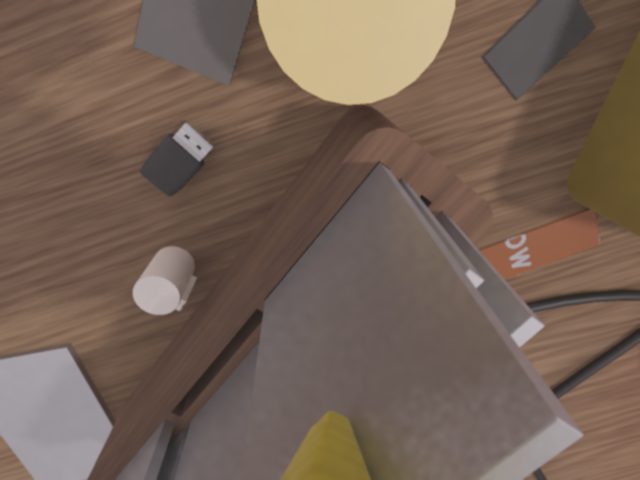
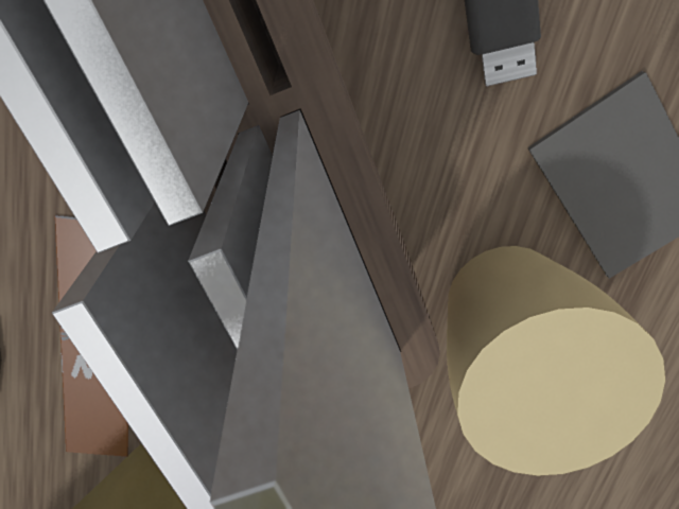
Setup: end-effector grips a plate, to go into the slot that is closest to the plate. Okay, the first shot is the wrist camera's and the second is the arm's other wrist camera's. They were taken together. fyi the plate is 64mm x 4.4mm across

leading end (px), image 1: (323, 239)
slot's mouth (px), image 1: (323, 239)
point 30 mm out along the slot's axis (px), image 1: (328, 285)
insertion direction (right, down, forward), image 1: [-0.04, -0.43, 0.90]
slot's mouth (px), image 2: (346, 245)
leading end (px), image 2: (345, 245)
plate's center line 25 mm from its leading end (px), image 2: (352, 301)
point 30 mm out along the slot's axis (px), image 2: (354, 314)
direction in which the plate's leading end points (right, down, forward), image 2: [-0.04, -0.43, 0.90]
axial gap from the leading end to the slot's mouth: 0.000 m
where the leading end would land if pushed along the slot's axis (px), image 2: (345, 245)
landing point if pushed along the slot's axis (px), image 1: (323, 239)
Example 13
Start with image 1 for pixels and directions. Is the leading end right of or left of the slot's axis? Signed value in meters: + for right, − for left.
0.000
